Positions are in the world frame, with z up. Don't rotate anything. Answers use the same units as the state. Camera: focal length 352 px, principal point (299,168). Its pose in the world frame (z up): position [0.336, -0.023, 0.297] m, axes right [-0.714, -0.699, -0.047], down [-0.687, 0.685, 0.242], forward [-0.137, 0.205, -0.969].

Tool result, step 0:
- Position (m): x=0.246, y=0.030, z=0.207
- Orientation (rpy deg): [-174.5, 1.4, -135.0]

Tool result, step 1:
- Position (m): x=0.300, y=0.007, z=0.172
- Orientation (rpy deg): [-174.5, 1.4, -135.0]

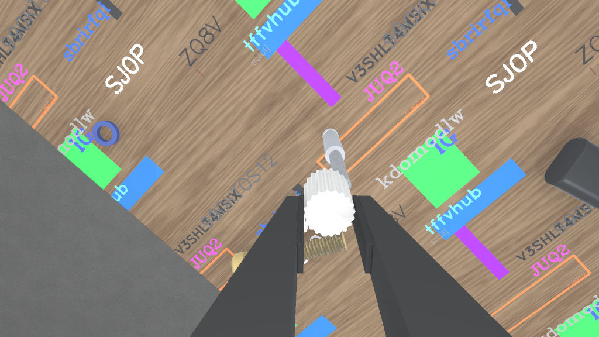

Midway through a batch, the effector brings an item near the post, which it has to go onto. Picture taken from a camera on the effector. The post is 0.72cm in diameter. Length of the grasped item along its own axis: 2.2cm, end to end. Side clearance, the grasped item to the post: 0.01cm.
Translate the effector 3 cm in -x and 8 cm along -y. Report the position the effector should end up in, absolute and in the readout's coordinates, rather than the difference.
x=0.270, y=-0.073, z=0.172

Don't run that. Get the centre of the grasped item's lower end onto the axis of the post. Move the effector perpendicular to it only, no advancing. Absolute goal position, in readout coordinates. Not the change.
x=0.296, y=0.002, z=0.172

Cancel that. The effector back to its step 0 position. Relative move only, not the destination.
x=-0.054, y=0.023, z=0.035
